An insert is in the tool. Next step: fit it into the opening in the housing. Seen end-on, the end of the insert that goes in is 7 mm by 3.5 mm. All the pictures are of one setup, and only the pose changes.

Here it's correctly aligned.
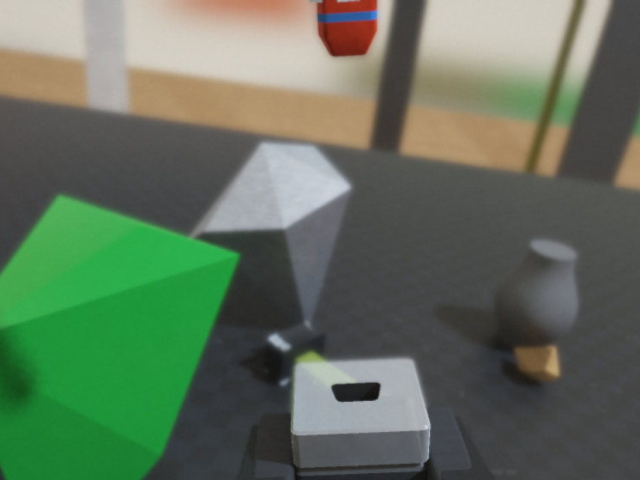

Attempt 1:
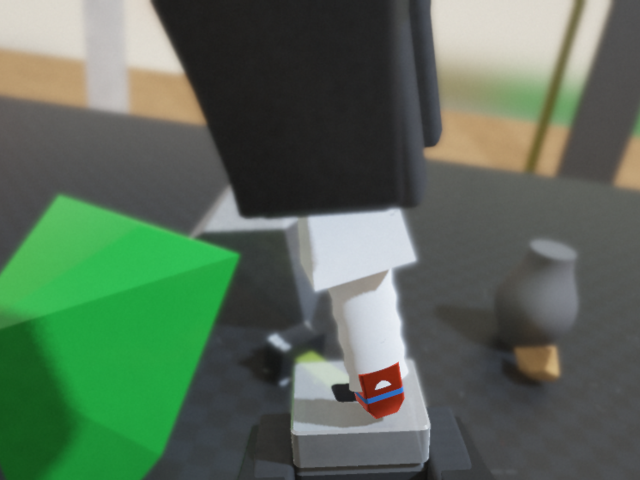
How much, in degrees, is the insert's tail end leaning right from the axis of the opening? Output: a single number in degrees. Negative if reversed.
-8.5

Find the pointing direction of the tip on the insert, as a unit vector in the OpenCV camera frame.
[0.20, 0.87, 0.45]

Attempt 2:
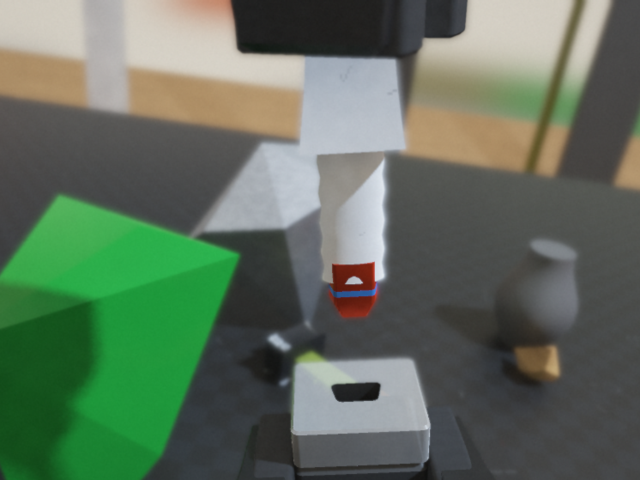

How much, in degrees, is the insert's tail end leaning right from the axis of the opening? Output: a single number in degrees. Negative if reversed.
0.0

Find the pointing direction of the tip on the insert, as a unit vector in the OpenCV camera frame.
[0.05, 0.89, 0.45]
